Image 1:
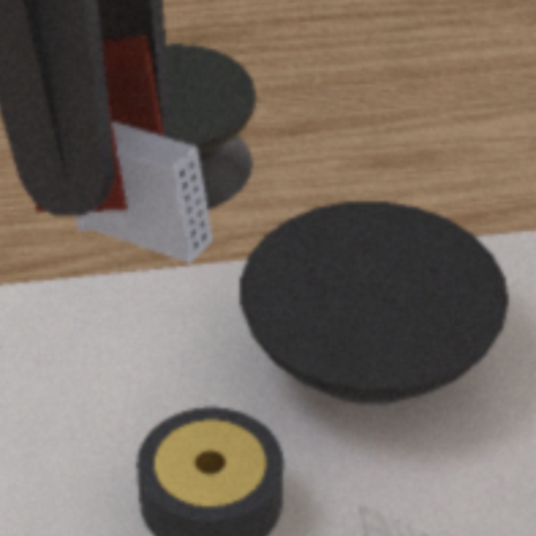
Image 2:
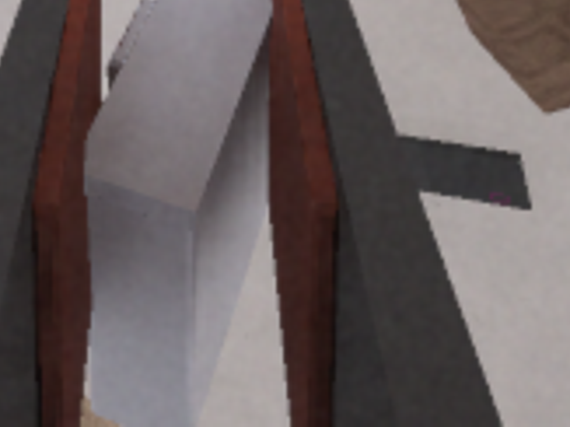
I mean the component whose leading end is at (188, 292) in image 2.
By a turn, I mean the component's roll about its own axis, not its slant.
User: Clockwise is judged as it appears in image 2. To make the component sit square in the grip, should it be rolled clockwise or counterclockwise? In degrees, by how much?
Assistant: counterclockwise, 19.8°
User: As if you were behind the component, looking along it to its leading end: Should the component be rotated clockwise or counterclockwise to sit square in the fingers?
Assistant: counterclockwise
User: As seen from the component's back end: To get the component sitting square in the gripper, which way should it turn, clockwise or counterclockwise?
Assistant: counterclockwise
